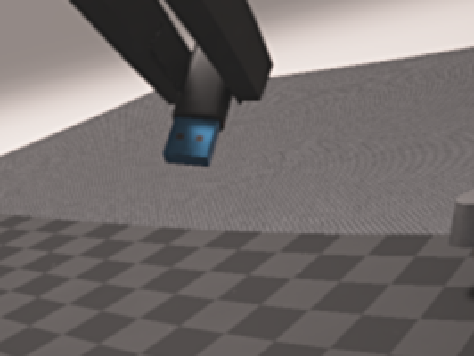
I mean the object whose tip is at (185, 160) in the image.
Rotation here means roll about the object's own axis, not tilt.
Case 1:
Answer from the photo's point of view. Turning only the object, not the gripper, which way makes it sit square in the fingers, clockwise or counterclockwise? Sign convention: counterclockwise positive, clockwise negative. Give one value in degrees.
18

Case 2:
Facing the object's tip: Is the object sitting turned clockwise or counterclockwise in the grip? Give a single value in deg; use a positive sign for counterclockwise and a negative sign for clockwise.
-18

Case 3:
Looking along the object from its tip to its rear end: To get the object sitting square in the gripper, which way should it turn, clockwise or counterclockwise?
Counterclockwise
